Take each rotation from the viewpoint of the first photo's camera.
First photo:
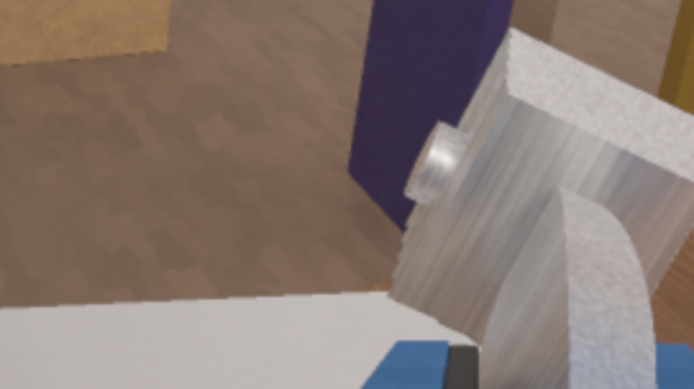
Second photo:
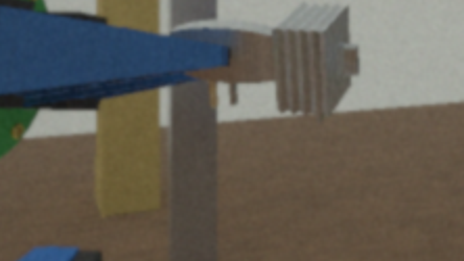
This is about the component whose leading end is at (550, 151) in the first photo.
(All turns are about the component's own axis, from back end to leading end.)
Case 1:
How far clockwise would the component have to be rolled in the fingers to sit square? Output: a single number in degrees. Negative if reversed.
-26.4
